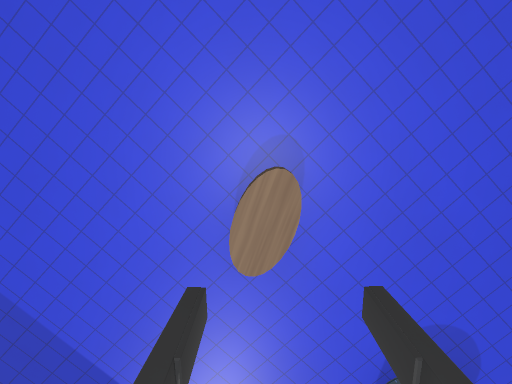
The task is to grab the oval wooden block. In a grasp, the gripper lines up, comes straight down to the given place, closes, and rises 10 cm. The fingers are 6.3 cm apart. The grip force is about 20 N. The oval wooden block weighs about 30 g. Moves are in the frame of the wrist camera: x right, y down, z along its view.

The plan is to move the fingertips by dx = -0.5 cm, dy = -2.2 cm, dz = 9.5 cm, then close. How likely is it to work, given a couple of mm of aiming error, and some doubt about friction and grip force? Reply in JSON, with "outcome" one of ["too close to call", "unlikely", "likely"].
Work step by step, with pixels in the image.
Open fingertips: (224, 221) and (305, 221)
Their height above the table: 0.7 cm
Way in: clear.
The fingers overlap it by 0.8 cm from their tips.
Width at the pads: 5.1 cm
Once gripped, the pads press on it about 5° from head-on.
Weight: about 30 g
Center of mass: (264, 221), 0.1 cm horizontally from the middle of where it's gripped
The pads can hold that.
Answer: {"outcome": "likely"}

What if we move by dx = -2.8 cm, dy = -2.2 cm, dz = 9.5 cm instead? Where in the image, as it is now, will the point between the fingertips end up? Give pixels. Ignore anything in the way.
(234, 221)

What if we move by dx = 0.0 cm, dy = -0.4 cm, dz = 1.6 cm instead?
(280, 278)

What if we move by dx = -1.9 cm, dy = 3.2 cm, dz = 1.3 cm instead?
(238, 360)

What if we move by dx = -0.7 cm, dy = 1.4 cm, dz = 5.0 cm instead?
(264, 289)
